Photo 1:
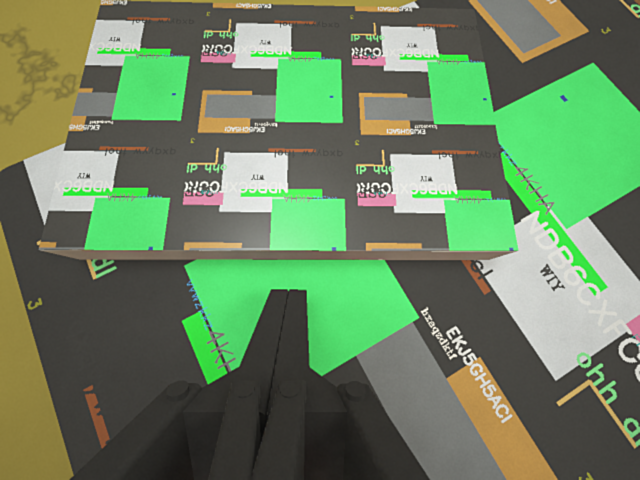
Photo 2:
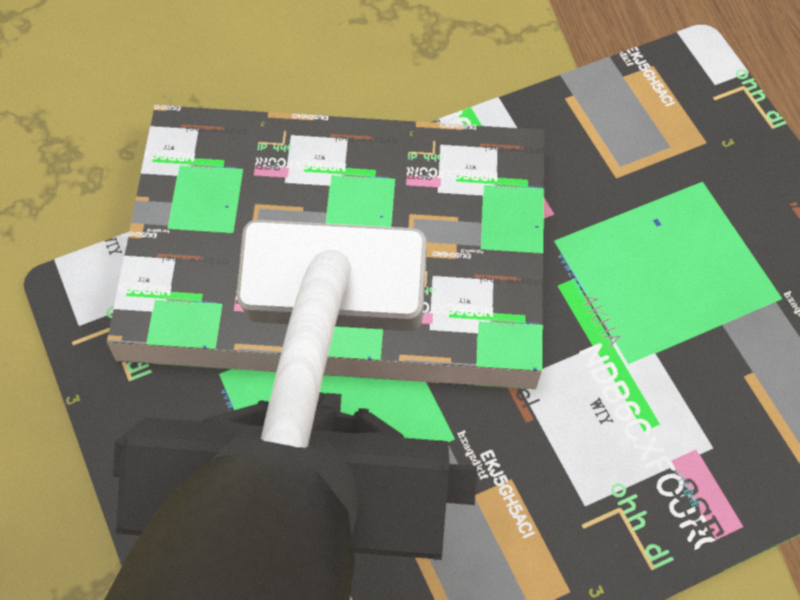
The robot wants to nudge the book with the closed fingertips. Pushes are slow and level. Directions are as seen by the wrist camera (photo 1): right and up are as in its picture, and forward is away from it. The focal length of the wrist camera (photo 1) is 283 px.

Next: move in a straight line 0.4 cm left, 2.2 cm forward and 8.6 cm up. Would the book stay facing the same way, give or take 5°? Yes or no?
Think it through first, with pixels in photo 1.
The push goes from (288, 312) to (285, 129).
In photo 1, it goes mostly up.
The center of mass is at (289, 126).
The push's line passes through the center of mass.
Pushing up, through the center of mass, slides it with almost no turn.
Answer: Yes
